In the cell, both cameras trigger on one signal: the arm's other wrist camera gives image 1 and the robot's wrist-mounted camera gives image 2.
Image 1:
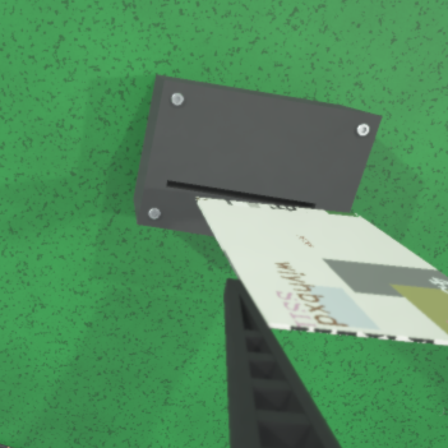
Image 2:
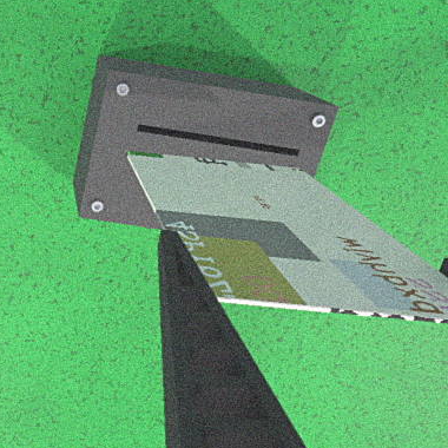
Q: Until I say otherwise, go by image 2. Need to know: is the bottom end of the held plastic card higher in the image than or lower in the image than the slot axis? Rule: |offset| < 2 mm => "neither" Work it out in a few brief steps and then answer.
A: Leading end at x=212, y=160, slot at x=218, y=140
Gap along the axis ≈ 18.7 mm
Pushed straight in, it lands at x=196, y=143
Its miss has a component of 3.6 px toward the bottom of the picture
Scale that way ≈ 2.9 px/mm
Offset = 3.6 / 2.9 = 1.2 mm
Answer: neither
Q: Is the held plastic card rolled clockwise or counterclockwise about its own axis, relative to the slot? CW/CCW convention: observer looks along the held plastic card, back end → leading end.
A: Counterclockwise
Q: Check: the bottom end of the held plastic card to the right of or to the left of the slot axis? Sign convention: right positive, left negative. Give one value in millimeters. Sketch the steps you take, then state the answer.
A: Leading end at x=212, y=160, slot at x=218, y=140
Gap along the axis ≈ 18.7 mm
Pushed straight in, it lands at x=196, y=143
Its miss has a component of 21.3 px left
Scale that way ≈ 2.99 px/mm
Offset = 21.3 / 2.99 = 7.1 mm
Answer: -7.1
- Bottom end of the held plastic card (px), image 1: x=276, y=206
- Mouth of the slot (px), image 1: x=241, y=195
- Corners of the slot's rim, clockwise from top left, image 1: x=167, y=180, x=316, y=203, x=314, y=210, x=166, y=186
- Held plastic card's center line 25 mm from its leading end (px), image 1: x=300, y=231
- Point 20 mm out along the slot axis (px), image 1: x=255, y=211
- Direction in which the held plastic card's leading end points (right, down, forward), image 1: [0.02, -0.36, 0.93]
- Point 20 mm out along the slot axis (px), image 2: x=237, y=158
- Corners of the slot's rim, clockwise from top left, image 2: x=138, y=124, x=300, y=149, x=297, y=156, x=136, y=131
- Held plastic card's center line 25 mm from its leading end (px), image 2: x=239, y=188
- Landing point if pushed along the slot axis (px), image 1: x=261, y=192
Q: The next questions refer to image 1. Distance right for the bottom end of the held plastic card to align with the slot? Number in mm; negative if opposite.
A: -7.1
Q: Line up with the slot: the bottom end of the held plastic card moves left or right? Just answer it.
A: Left
